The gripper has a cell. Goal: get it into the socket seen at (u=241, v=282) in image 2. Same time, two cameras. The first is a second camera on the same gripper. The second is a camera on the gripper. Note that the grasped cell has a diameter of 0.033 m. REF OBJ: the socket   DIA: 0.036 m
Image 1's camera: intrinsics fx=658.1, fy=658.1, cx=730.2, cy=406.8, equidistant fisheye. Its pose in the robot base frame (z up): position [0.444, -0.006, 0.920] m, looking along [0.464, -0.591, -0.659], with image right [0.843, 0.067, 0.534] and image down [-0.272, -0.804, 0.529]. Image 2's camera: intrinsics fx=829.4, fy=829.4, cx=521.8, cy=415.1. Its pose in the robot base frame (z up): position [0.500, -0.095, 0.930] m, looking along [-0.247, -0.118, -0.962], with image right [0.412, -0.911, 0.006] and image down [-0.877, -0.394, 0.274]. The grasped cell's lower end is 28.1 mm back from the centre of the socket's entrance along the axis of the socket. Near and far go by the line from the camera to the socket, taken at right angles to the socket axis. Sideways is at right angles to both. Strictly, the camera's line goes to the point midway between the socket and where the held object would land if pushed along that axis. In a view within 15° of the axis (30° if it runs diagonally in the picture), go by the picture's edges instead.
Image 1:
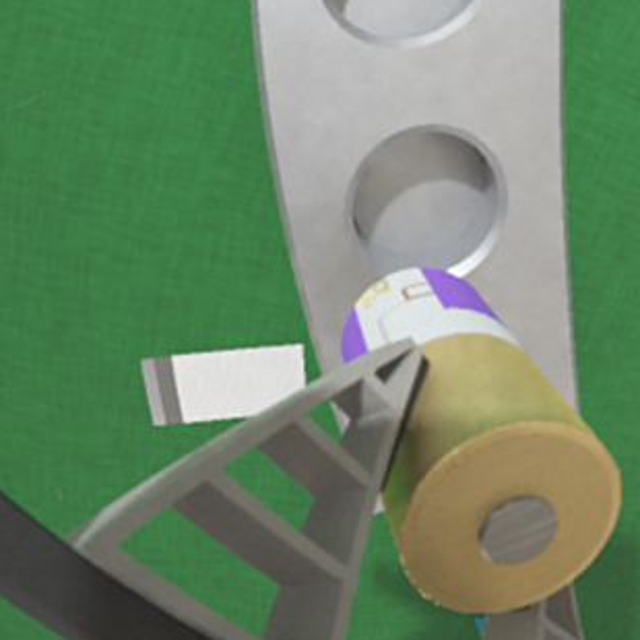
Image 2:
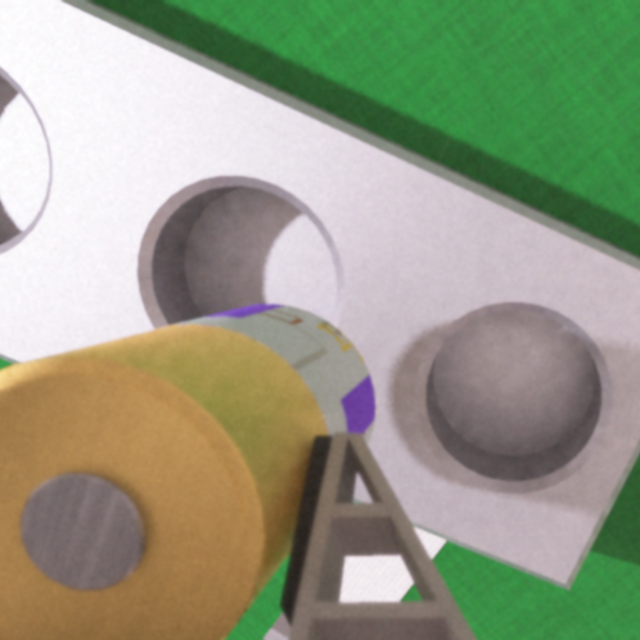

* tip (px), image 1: (417, 343)
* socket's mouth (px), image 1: (427, 208)
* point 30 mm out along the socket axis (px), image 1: (450, 251)

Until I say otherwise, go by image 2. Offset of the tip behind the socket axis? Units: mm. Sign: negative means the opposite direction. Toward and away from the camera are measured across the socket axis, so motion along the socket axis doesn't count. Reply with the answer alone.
-3.1

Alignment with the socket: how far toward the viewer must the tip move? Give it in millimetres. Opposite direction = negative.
-3.1
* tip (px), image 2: (277, 403)
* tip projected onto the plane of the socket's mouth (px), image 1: (400, 290)
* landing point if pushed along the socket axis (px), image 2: (316, 366)
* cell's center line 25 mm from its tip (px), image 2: (223, 439)
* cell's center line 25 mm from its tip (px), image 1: (446, 401)
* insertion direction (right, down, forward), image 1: [-0.53, -0.53, 0.66]

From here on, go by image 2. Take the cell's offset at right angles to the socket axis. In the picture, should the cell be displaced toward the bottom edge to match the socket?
No

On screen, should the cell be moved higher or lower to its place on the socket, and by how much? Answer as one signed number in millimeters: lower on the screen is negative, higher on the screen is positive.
+21.1 mm
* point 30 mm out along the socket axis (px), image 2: (180, 305)

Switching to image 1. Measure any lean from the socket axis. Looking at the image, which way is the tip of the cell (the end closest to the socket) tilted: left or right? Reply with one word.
left

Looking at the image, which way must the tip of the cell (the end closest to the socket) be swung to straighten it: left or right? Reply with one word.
right
